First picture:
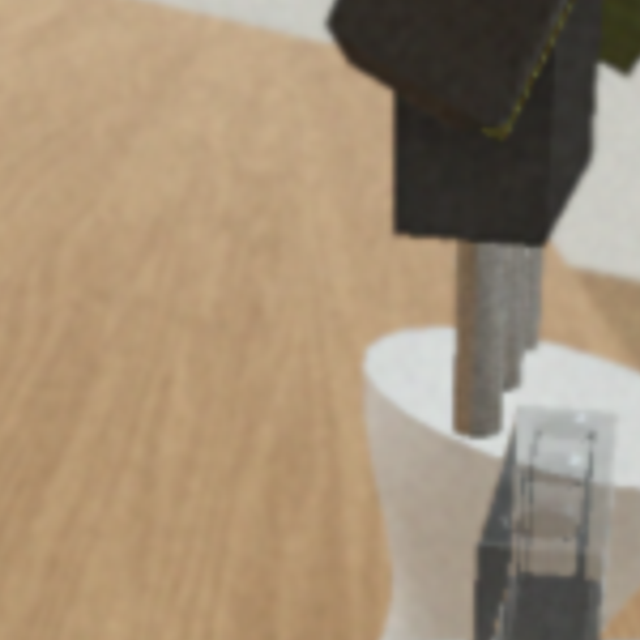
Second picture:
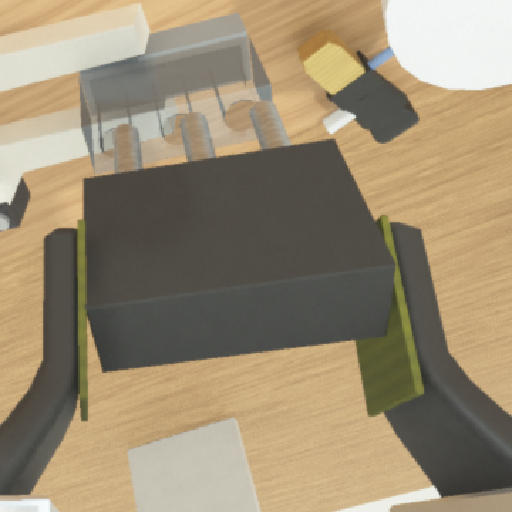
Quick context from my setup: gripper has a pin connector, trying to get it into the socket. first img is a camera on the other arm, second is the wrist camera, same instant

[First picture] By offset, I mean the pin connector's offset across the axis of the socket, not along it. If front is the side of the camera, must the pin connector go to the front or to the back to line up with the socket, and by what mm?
To the front, 3.0 mm.
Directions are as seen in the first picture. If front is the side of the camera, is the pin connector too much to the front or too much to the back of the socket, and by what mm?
Too much to the back, 3.0 mm.
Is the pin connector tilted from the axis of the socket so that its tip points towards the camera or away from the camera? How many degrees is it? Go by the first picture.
away, 1 degree
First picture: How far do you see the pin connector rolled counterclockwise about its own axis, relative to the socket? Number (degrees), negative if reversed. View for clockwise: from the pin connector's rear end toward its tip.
-3
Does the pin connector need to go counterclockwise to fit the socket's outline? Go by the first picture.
Yes
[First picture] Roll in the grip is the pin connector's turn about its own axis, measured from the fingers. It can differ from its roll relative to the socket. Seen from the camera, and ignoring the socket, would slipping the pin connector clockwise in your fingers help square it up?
Yes
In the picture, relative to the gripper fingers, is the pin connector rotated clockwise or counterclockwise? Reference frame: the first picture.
It's rotated counterclockwise.
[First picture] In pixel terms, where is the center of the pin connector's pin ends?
(499, 384)
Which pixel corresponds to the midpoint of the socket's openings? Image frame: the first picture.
(555, 468)
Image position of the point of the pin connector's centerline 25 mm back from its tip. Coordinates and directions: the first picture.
(507, 136)
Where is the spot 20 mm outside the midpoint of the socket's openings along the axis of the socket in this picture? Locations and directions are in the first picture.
(566, 276)
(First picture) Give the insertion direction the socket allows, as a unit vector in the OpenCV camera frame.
[-0.03, 0.94, 0.34]
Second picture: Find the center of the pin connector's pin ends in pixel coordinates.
(193, 123)
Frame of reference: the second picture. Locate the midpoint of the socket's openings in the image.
(179, 132)
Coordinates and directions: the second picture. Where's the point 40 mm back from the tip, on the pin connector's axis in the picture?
(231, 287)
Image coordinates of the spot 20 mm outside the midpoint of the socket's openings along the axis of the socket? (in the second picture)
(194, 197)
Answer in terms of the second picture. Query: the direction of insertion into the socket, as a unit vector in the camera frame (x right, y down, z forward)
[-0.03, -0.65, 0.76]
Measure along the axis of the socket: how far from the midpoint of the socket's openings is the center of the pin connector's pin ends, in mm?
7.6 mm
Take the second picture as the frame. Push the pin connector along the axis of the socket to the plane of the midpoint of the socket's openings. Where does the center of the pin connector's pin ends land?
(187, 101)
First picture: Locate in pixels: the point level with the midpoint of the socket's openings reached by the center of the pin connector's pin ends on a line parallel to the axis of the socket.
(496, 453)
